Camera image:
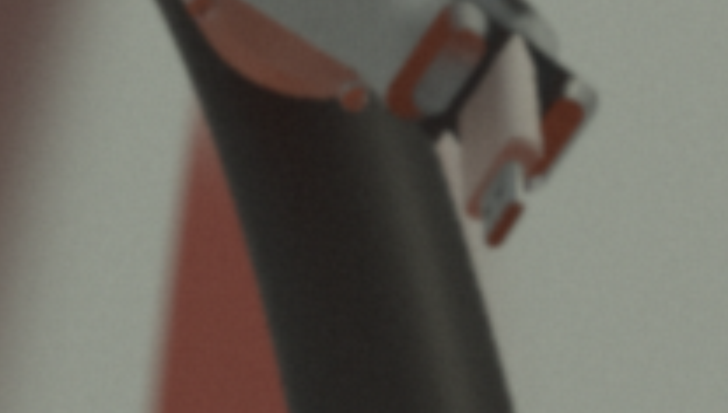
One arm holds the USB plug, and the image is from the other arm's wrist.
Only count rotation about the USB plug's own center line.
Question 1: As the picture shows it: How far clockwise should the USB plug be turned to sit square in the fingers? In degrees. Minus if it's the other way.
18
